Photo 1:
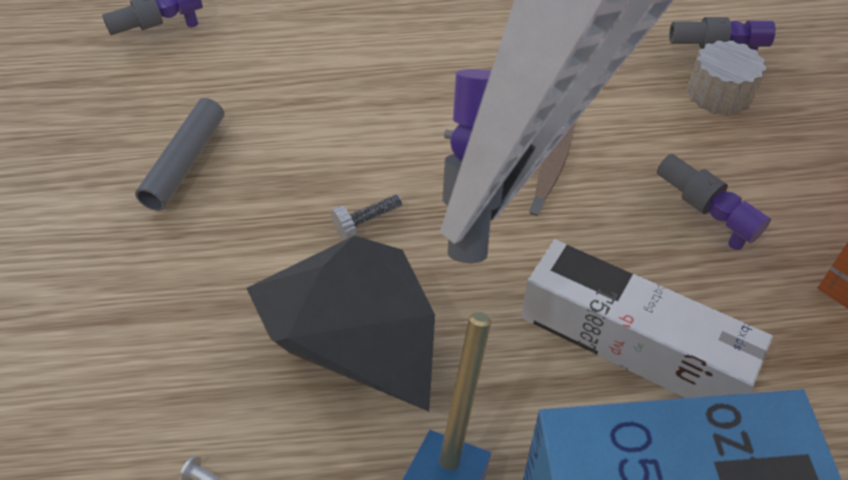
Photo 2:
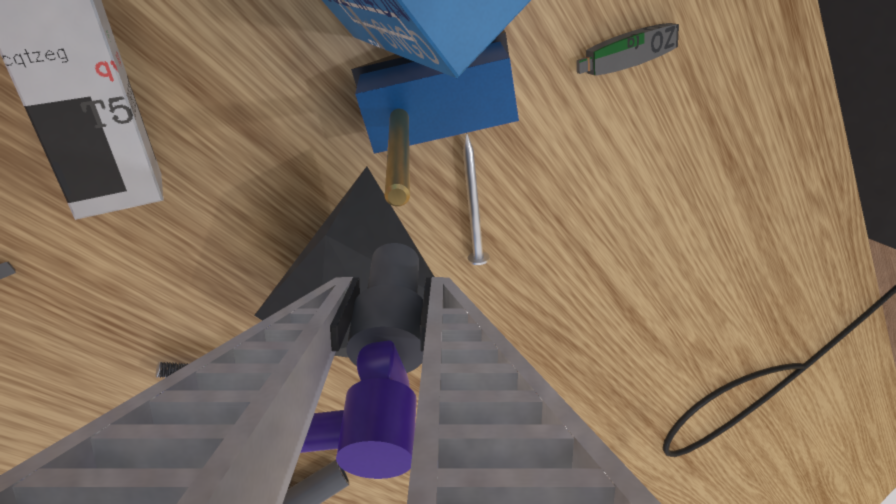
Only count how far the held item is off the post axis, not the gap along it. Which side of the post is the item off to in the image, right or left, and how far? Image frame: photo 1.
Left, 7 mm
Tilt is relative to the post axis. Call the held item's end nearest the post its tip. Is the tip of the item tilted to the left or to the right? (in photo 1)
The tip is tilted to the right.
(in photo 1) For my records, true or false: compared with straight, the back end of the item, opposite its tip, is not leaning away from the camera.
False
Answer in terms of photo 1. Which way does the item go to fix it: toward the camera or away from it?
Toward the camera, 3 mm.
